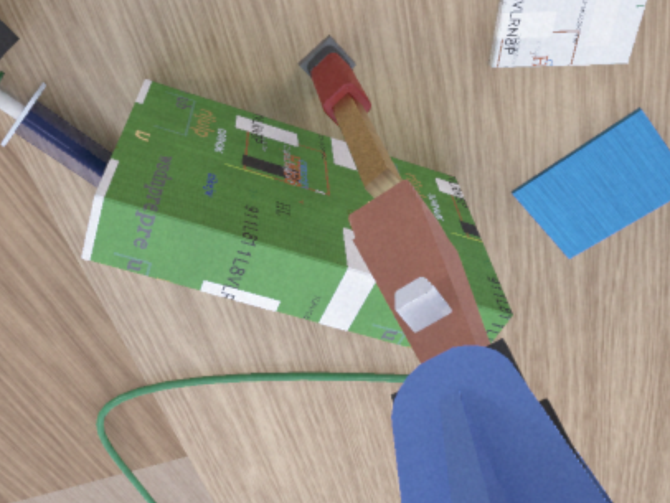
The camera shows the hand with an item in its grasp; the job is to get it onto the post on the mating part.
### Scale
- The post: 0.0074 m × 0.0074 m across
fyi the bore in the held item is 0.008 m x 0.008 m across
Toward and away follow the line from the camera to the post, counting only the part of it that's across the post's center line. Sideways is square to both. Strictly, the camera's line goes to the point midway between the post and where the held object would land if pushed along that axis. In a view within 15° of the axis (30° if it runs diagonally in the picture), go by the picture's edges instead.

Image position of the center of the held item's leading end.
(393, 220)

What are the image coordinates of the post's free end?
(385, 187)

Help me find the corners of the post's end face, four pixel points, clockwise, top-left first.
(363, 187), (387, 167), (406, 187), (382, 206)

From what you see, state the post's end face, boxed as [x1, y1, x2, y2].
[363, 167, 406, 206]

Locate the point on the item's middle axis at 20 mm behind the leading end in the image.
(416, 270)

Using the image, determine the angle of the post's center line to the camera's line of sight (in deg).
30

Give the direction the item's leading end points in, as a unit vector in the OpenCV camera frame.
[-0.03, -0.53, 0.84]

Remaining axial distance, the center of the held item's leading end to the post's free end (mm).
15.2 mm

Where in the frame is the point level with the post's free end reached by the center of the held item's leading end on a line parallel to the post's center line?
(380, 190)

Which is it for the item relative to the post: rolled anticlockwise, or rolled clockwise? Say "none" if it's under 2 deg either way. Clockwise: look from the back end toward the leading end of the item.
clockwise

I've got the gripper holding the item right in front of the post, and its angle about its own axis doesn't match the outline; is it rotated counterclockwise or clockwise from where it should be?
It's rotated 7° clockwise from where it should be.

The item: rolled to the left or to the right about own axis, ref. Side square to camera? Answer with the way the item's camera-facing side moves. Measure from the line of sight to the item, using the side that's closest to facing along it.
left
